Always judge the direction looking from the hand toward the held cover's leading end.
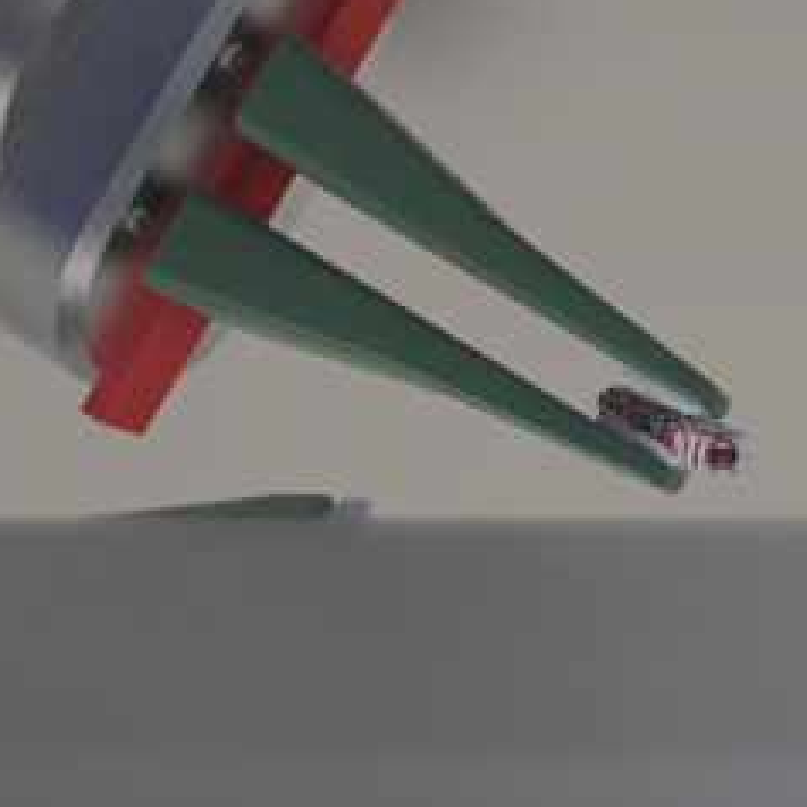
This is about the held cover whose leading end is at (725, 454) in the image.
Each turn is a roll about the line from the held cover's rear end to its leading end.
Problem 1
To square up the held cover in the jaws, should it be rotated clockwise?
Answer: No
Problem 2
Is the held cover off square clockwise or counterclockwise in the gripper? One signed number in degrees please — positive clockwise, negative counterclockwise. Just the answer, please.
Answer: +27
